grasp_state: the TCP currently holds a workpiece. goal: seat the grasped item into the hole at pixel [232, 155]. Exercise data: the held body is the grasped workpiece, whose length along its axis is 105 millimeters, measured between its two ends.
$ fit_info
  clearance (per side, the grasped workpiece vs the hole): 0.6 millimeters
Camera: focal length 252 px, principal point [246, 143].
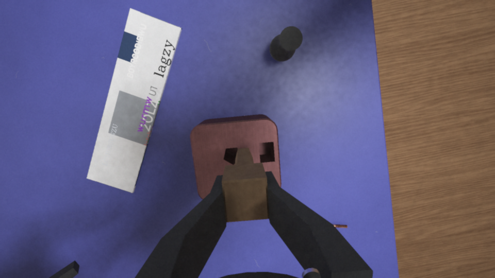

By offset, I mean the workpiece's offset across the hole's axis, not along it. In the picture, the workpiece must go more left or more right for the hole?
More left

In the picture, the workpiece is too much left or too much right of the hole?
Too much right

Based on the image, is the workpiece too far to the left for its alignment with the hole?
No

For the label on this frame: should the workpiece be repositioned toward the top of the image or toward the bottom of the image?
Bottom

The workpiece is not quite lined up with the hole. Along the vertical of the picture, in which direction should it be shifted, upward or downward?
Downward

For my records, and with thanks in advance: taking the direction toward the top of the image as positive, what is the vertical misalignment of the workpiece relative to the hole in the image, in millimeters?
+2 mm
